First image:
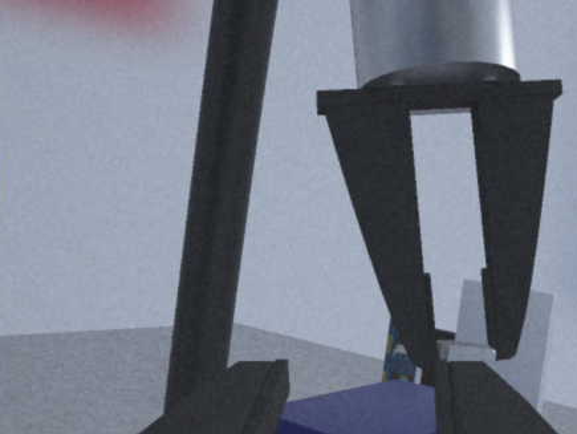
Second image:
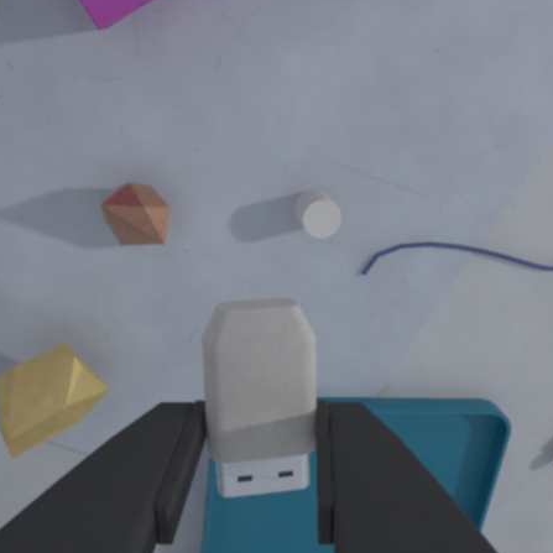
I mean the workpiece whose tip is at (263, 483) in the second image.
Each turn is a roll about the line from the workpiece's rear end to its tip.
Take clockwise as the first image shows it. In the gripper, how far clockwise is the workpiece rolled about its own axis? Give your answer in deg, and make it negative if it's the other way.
12
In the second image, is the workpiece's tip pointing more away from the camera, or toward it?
away
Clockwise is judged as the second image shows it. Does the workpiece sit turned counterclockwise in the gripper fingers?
yes
